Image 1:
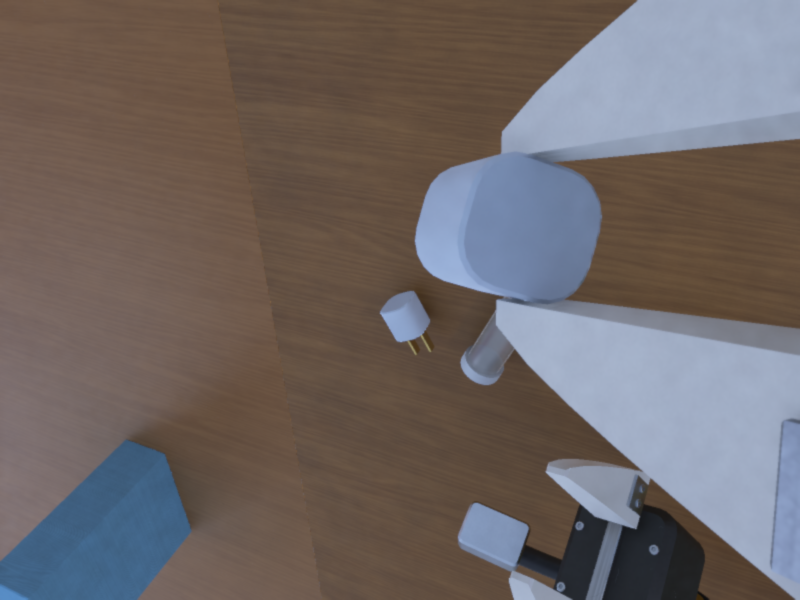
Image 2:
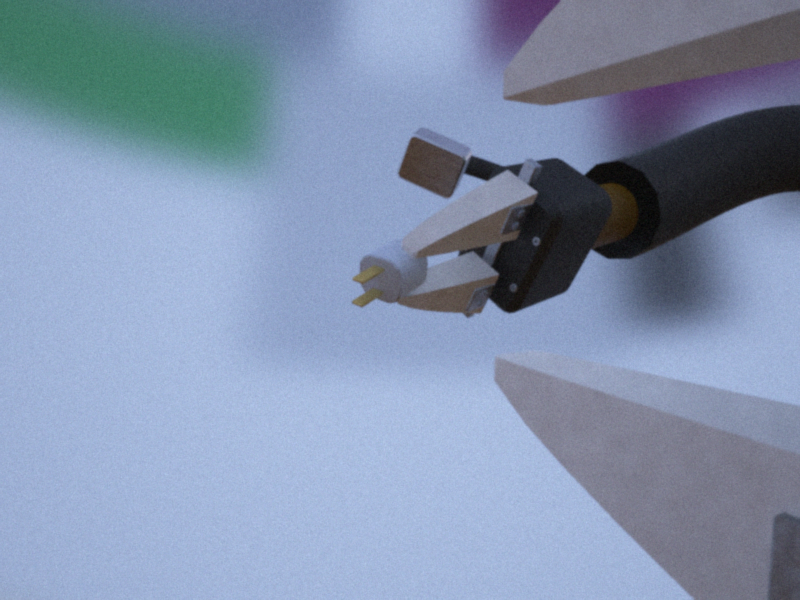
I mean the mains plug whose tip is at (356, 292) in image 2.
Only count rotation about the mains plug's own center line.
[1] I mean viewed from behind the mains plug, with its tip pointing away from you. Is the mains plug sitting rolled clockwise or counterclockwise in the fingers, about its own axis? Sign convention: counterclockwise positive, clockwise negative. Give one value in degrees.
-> -16
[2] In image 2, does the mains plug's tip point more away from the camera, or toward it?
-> Toward
